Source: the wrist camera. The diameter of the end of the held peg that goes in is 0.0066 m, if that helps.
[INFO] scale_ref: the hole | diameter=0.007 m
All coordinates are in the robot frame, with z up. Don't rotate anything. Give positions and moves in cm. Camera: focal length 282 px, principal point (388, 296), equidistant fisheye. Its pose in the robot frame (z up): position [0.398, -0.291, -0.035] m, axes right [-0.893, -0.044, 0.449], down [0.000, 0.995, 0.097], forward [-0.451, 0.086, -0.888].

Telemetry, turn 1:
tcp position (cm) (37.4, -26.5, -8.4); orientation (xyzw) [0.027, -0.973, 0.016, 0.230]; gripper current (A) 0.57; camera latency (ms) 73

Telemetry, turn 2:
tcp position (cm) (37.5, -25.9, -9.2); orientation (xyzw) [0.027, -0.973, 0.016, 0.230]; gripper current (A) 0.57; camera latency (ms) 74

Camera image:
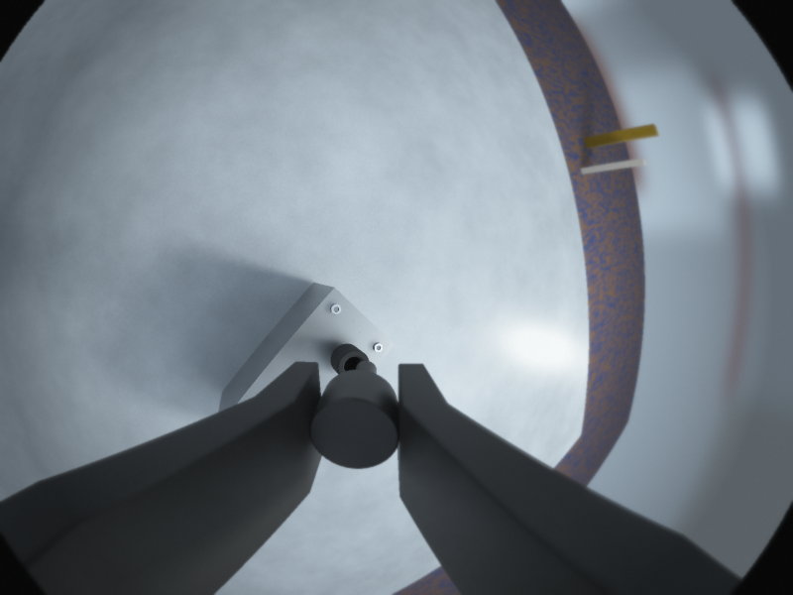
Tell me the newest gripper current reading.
0.57 A
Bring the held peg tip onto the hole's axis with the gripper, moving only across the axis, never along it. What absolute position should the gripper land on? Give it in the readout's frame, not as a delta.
(37.5, -25.6, -9.2)
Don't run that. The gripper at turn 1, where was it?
(37.4, -26.5, -8.4)
